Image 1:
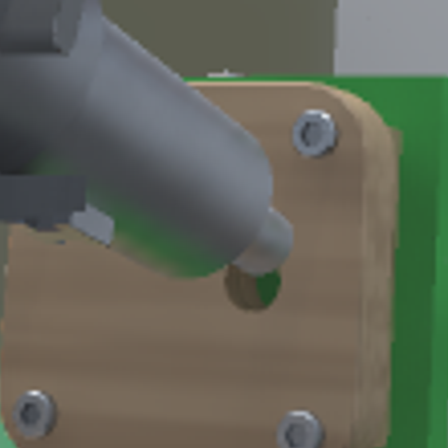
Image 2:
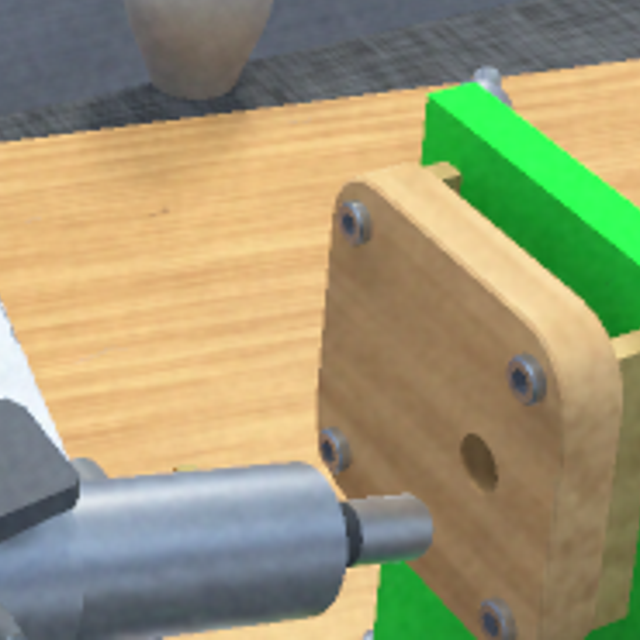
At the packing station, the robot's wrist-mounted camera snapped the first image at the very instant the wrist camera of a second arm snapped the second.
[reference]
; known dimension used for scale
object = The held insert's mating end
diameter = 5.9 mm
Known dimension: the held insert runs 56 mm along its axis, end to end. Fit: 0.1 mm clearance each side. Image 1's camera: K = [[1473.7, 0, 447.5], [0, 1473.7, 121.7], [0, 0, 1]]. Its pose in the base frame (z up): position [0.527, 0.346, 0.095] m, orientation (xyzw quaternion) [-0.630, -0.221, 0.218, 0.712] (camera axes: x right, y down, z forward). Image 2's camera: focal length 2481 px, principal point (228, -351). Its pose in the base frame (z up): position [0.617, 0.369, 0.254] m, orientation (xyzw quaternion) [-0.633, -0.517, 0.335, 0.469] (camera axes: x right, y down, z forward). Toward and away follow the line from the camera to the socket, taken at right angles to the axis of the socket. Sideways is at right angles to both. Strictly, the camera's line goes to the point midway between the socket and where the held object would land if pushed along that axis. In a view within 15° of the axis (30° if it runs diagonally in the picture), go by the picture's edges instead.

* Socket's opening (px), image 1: (252, 281)
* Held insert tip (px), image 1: (266, 244)
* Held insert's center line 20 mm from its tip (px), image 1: (155, 171)
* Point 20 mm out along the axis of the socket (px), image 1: (146, 277)
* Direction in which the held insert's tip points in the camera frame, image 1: [0.32, 0.35, 0.88]
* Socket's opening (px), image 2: (478, 464)
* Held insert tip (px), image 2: (416, 526)
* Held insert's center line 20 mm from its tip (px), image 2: (243, 545)
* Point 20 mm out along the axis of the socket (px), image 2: (310, 523)
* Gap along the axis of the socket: 0.0136 m
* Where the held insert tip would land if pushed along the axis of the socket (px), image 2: (531, 484)
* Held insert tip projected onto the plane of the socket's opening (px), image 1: (328, 250)
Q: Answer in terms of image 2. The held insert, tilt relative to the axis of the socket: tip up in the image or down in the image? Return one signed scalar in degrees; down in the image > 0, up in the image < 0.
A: 10.0
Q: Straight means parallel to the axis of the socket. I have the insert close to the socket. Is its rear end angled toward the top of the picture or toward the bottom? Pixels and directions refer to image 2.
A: Top
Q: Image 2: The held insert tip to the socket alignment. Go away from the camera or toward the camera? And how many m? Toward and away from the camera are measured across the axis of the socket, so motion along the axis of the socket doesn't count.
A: 0.0081 m away
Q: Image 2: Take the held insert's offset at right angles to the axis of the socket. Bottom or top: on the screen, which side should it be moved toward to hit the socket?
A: top
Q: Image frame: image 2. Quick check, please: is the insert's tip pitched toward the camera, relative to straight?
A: No
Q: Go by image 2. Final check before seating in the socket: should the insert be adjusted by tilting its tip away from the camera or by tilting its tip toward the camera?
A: It should be adjusted by tilting its tip 10.0° toward the camera.
